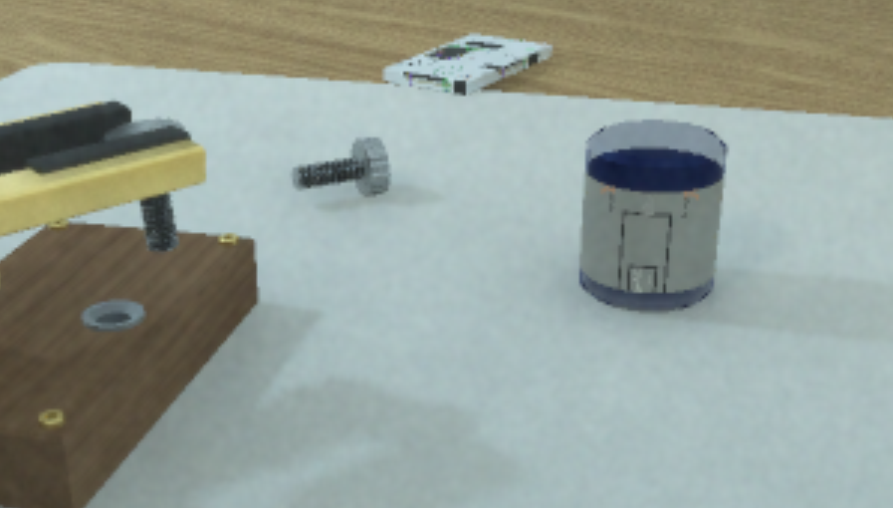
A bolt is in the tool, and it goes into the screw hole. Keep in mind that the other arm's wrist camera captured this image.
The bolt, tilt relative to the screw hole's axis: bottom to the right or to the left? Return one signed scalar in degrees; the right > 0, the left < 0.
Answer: 4
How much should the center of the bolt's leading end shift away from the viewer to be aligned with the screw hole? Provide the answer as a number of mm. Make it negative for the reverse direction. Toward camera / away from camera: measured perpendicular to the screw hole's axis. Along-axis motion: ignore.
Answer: -9.7
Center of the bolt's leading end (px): [163, 246]
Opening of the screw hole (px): [112, 313]
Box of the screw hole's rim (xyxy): [95, 305, 130, 320]
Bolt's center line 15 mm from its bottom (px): [153, 189]
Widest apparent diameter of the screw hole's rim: 35 px
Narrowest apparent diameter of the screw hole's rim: 15 px
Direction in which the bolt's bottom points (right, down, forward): [0.13, 0.89, 0.44]
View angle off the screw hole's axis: 65 deg
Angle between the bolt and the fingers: 85 deg
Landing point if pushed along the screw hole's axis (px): [167, 291]
